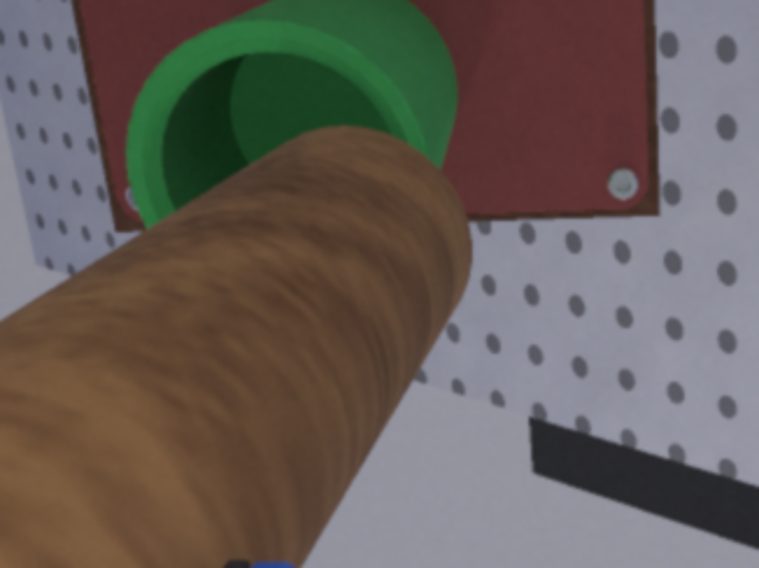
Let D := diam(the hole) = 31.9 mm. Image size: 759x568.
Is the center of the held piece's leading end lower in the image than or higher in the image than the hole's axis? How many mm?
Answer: Lower, 8.8 mm
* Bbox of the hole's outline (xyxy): [158, 54, 400, 288]
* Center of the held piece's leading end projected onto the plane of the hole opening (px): [360, 237]

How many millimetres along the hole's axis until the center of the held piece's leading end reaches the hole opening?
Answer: Unclear from nearly end-on: about 0 to 9 mm. A side view would settle it.
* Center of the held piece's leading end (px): [357, 243]

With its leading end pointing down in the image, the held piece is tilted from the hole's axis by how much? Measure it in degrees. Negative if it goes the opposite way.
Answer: 0
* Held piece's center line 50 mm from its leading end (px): [247, 357]
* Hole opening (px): [281, 175]
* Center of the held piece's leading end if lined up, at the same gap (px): [276, 180]

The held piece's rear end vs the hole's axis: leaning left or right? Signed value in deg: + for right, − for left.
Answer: -7
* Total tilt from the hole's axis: 7°
